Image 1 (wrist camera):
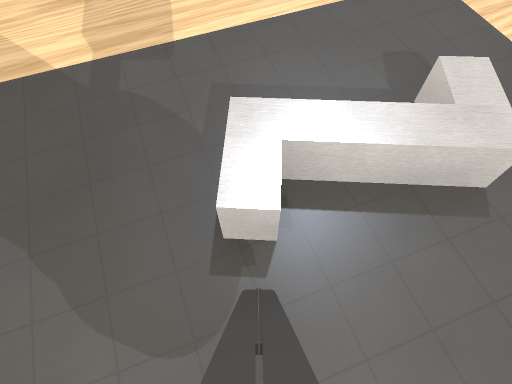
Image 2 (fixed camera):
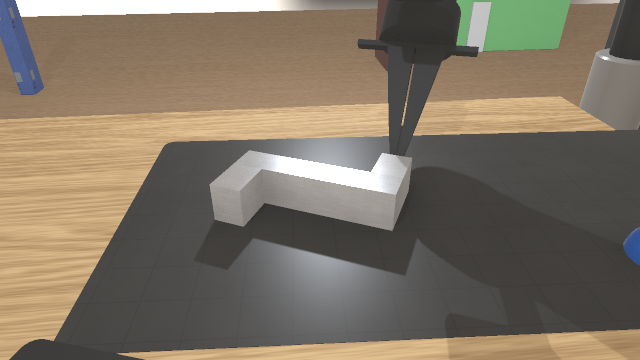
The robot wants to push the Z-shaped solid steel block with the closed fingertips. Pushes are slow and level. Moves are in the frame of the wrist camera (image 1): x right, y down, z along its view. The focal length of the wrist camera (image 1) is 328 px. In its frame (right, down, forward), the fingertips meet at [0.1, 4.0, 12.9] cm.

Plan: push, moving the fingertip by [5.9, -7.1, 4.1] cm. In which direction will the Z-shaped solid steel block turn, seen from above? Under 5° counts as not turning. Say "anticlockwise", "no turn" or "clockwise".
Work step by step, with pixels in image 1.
The push goes from [258, 293] to [371, 130].
In image 1, it goes mostly up.
The center of mass is at [362, 143].
The push's line passes through the center of mass.
Pushing up, through the center of mass, slides it with almost no turn.
Answer: no turn

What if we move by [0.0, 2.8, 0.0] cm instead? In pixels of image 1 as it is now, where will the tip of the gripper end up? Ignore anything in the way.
[258, 364]

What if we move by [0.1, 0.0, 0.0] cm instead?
[260, 293]

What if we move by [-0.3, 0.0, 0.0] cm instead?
[251, 293]

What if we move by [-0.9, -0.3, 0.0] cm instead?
[235, 284]
